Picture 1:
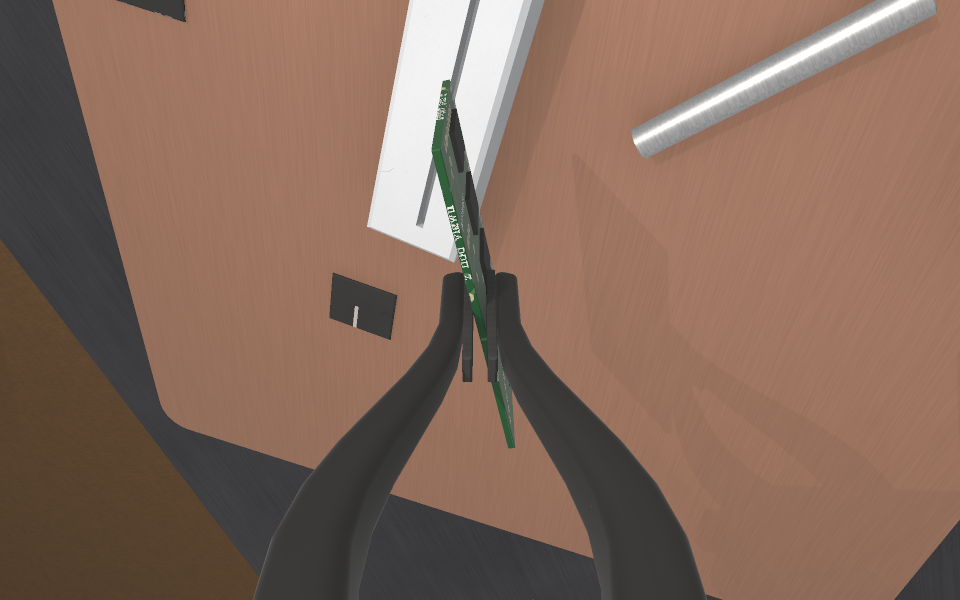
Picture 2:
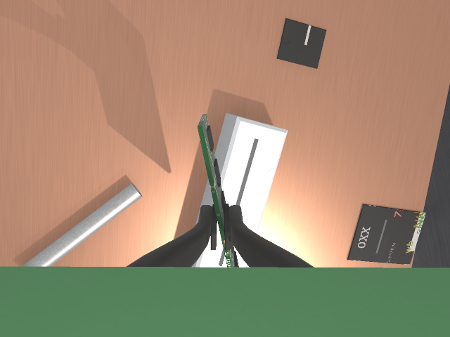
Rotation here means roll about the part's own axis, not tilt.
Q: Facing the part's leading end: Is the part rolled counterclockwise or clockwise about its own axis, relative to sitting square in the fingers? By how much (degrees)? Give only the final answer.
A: 11.6° clockwise
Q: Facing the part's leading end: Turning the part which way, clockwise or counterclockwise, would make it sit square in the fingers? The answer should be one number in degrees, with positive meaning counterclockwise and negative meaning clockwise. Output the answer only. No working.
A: 11.6
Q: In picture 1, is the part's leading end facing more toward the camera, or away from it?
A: Away
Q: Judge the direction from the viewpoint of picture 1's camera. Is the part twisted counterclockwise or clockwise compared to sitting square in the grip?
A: Counterclockwise
